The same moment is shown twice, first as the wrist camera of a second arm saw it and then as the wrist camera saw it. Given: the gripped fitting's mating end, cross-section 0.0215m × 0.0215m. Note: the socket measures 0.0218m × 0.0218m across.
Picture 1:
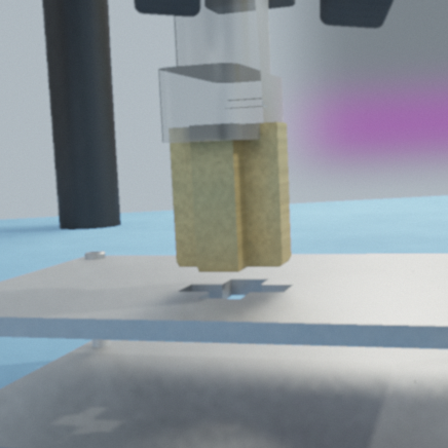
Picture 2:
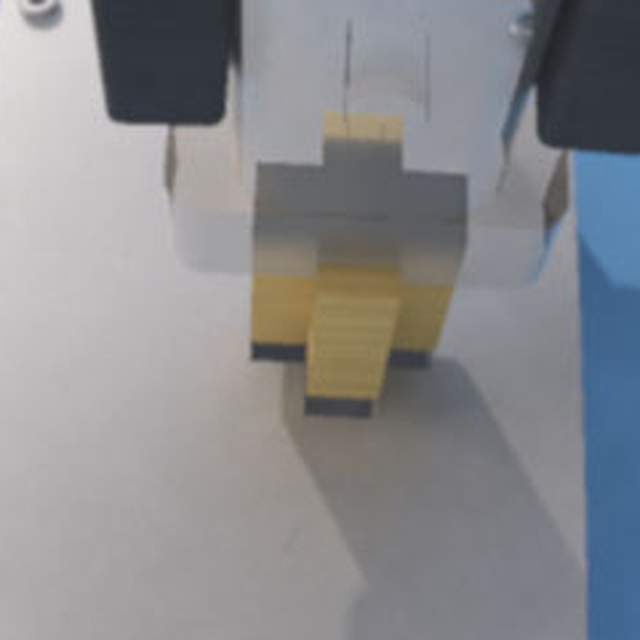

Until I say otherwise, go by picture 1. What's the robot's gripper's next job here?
It's lined up and straight, so push it straight in.
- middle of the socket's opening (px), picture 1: (235, 288)
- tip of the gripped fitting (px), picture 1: (234, 264)
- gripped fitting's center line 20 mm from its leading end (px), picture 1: (229, 162)
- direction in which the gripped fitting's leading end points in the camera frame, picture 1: [0.05, 0.99, 0.14]
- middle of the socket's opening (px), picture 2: (341, 333)
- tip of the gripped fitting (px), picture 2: (344, 316)
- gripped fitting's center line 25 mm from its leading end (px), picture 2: (360, 212)
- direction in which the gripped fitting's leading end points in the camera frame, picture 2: [-0.07, 0.26, 0.96]
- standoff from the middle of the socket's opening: 4.9 mm
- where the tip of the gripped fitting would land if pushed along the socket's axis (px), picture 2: (341, 333)
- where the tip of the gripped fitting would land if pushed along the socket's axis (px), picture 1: (235, 288)
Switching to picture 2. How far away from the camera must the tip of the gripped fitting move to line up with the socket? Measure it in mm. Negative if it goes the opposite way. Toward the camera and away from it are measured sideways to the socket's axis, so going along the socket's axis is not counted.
0.0
